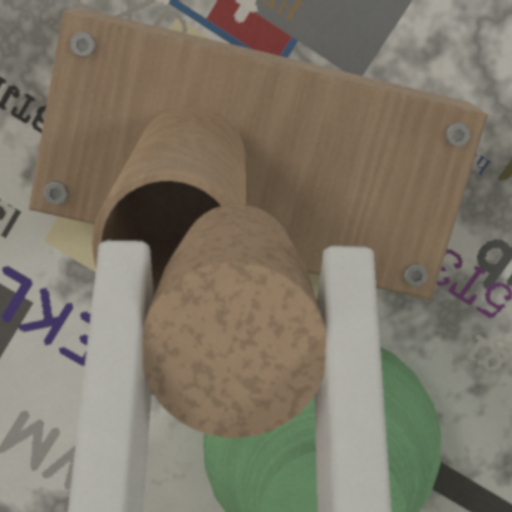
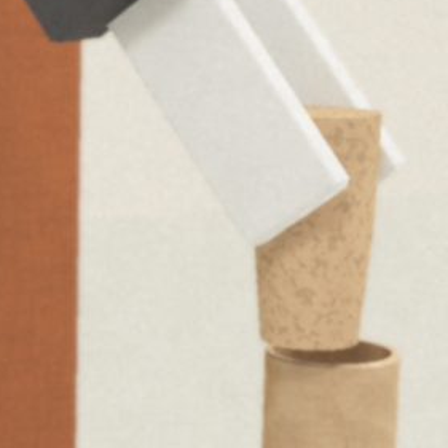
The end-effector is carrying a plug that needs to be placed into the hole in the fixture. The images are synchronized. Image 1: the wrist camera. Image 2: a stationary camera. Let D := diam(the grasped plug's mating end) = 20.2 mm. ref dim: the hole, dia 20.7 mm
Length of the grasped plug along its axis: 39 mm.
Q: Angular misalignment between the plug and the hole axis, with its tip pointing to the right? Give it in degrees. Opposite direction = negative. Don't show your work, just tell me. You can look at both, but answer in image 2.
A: 0.0

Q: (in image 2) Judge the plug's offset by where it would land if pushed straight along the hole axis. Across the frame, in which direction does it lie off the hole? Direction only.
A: left
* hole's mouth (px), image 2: (332, 350)
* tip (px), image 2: (308, 339)
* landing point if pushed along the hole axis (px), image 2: (307, 361)
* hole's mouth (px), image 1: (169, 247)

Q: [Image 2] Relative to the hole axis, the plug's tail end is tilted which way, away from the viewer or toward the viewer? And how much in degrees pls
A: away, 0.2°
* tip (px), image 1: (237, 258)
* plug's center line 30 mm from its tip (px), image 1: (235, 325)
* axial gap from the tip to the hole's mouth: 4 mm
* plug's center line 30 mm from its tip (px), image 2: (315, 165)
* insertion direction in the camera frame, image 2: [0.00, 0.98, 0.18]

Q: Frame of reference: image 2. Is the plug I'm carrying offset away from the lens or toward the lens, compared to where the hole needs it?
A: It's offset toward the lens.
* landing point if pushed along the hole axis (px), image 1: (237, 251)
